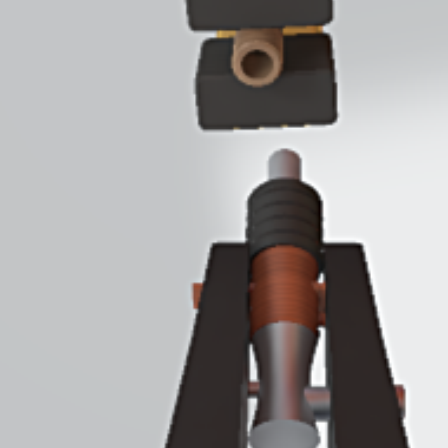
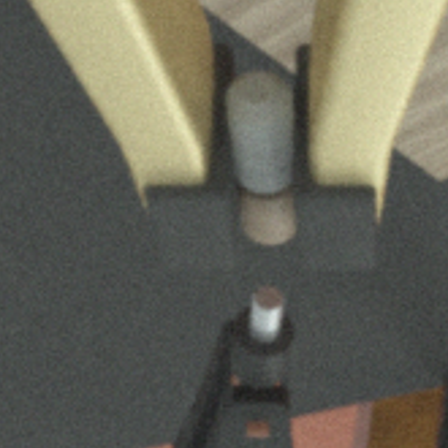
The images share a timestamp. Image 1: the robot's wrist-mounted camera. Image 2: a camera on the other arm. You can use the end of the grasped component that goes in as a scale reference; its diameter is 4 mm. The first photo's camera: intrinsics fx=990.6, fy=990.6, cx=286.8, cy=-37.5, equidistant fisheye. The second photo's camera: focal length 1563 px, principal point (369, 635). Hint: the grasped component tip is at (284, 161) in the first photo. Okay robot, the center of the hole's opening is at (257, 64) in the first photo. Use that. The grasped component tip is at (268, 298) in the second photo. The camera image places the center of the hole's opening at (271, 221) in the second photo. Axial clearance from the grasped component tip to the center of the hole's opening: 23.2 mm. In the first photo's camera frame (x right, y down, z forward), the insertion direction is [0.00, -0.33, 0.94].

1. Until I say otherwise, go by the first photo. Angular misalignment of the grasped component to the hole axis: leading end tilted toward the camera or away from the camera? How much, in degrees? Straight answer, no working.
8° toward

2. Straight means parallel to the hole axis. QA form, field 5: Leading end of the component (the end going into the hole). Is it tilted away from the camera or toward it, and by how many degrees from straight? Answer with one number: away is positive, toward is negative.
-8°

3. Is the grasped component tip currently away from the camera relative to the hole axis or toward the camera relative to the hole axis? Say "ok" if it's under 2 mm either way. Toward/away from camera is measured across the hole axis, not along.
ok

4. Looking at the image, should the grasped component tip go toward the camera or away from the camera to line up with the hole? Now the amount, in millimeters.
1.5 mm toward

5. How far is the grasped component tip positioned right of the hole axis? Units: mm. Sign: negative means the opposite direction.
3.8

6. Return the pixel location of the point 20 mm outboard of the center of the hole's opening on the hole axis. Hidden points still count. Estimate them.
(253, 135)

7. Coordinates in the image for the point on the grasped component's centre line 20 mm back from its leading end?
(284, 284)

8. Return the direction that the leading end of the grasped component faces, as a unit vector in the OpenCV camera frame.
[0.00, -0.46, 0.89]

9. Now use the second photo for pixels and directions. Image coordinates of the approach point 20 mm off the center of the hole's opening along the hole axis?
(280, 310)

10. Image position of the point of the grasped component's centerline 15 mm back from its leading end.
(259, 355)

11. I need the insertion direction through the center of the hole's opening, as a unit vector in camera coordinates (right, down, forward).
[0.00, -0.33, -0.94]

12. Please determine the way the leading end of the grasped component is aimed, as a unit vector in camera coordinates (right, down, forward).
[0.14, -0.34, -0.93]

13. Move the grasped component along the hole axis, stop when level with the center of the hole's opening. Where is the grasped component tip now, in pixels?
(257, 195)

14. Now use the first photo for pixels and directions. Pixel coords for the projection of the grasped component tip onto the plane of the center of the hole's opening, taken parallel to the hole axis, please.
(284, 75)

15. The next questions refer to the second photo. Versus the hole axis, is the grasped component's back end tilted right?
No

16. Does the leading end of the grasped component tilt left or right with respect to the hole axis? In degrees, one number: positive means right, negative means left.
8

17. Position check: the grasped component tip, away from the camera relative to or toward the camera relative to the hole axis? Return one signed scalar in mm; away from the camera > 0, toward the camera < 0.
3.9

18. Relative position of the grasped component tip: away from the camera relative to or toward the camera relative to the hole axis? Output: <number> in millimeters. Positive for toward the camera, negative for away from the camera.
-3.9
